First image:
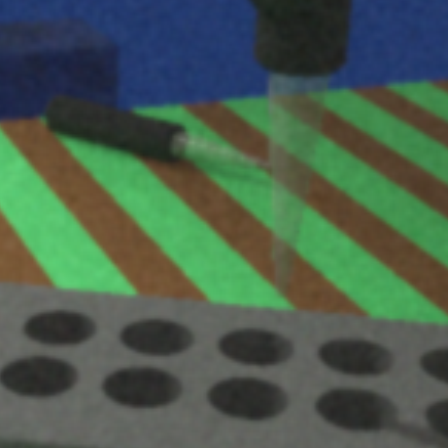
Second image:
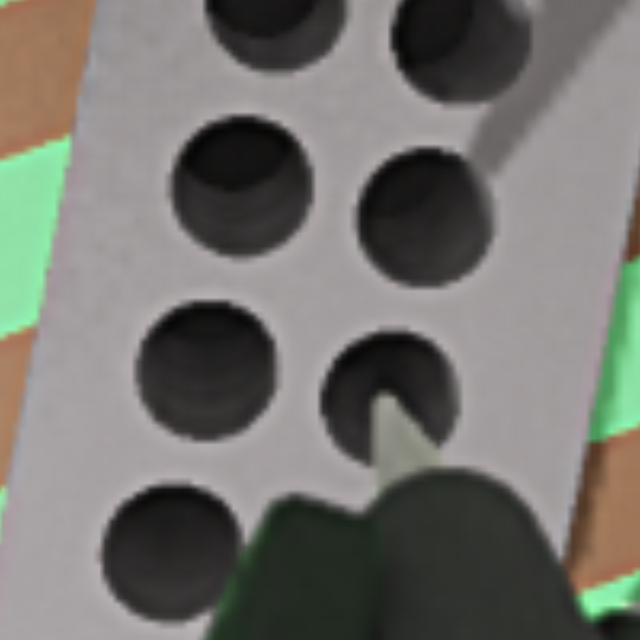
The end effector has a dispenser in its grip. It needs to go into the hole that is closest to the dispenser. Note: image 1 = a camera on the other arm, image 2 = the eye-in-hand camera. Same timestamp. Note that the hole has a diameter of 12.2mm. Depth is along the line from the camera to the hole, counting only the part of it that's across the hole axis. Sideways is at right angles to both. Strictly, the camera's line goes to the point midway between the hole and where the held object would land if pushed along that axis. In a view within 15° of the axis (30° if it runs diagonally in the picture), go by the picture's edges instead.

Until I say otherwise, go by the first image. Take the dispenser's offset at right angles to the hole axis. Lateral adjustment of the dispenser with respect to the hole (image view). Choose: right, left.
Left
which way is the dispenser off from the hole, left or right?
right
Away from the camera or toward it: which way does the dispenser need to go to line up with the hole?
toward
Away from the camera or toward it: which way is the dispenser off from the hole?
away
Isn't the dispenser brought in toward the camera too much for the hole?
No
